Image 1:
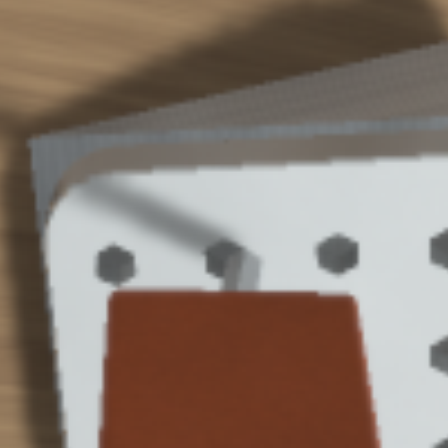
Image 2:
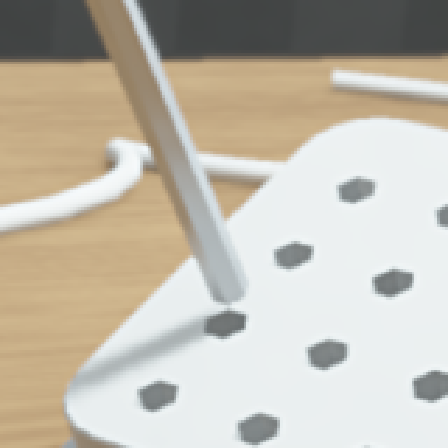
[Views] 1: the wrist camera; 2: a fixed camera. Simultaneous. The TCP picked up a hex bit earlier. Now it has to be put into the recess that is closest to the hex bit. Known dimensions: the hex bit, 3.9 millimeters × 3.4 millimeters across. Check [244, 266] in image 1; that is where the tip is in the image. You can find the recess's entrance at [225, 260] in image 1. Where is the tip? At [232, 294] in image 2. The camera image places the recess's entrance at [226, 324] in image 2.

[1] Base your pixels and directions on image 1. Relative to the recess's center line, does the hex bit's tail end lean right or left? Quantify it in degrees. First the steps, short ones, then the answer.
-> Tip at [244, 266]
10 mm back along its center line: [238, 300]
If it were straight, that would be at [244, 309]
The difference has a component of 6.3 px left
At about 10.53 px/mm, that's 6.3 / 10.53 = 0.6 mm
Its tail end leans asin(0.6 / 10) = 3° that way, so its tip points right
Final answer: left, 3°

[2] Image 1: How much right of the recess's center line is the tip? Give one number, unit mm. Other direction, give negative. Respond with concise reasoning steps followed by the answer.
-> Tip at [244, 266], recess at [225, 260]
Gap along the axis ≈ 2.1 mm
Pushed straight in, it lands at [245, 257]
Its miss has a component of 19.2 px right
Scale that way ≈ 9.94 px/mm
Offset = 19.2 / 9.94 = 1.9 mm
Final answer: 1.9

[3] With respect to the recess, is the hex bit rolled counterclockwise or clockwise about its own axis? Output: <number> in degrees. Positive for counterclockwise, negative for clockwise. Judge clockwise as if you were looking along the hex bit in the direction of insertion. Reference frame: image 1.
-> -5

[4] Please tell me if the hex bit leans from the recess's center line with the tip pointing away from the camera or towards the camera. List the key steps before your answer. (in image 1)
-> If it were straight, the hex bit would be seen about 24° from end-on
It's seen about 19° from end-on
Its tail end leans 24 - 19 = 5° towards the camera, so its tip points away from the camera
Final answer: away

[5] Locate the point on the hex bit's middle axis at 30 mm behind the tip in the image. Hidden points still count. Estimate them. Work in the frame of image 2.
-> [126, 38]

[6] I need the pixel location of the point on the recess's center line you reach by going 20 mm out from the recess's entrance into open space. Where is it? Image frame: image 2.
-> [179, 155]

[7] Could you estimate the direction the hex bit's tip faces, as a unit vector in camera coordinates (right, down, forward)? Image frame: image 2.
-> [0.33, 0.74, 0.58]

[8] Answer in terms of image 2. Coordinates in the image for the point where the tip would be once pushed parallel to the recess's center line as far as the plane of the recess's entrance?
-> [236, 311]
